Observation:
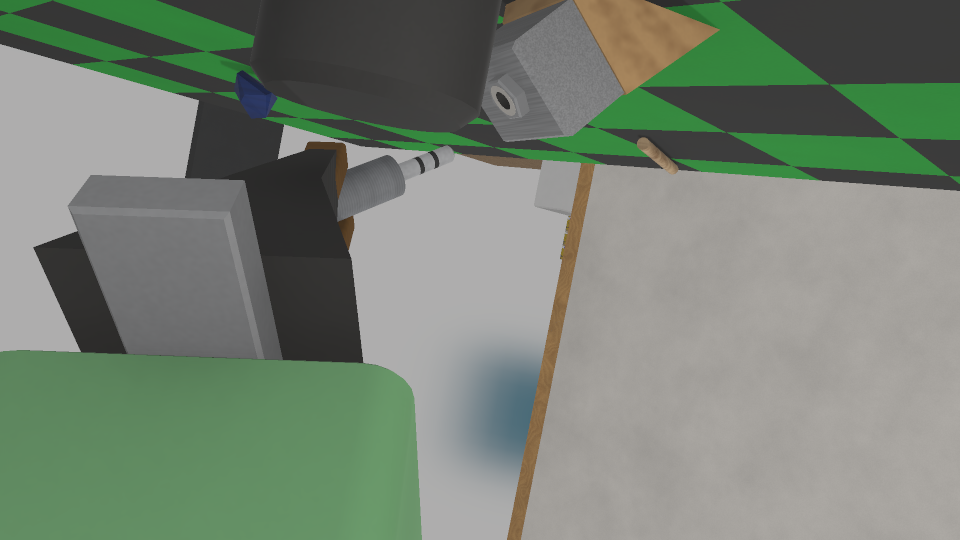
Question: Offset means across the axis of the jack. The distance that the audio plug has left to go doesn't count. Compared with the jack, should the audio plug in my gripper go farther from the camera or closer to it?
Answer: It should go closer to the camera.
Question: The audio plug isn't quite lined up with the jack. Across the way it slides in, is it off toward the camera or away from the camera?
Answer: away
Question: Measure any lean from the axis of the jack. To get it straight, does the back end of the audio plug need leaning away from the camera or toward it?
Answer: Away from the camera
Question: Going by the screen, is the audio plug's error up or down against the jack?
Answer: The error is down on the screen.
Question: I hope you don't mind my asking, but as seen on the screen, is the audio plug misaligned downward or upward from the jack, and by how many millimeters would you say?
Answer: Downward, 1.7 mm
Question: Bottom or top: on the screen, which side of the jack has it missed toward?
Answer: bottom
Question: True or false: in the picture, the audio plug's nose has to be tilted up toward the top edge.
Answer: True
